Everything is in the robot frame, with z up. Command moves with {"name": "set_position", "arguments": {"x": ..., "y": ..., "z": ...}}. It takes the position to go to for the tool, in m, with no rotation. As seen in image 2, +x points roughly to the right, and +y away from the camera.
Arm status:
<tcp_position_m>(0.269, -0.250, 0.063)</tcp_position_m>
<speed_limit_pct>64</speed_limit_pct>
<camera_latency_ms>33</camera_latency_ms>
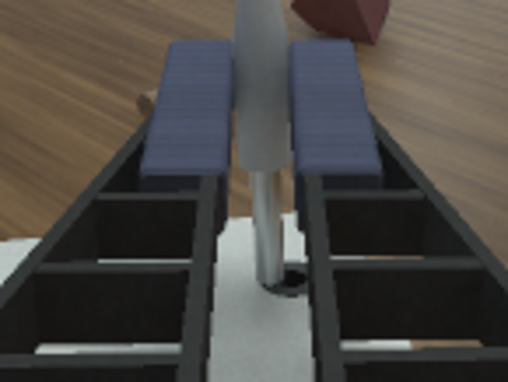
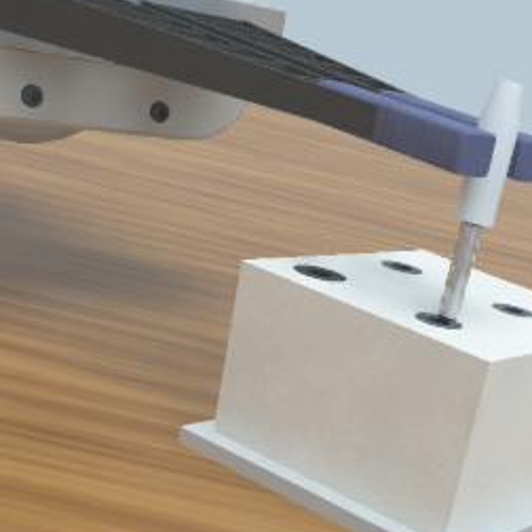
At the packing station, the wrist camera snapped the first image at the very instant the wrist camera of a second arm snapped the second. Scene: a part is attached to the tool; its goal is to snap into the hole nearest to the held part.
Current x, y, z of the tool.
(0.269, -0.250, 0.063)
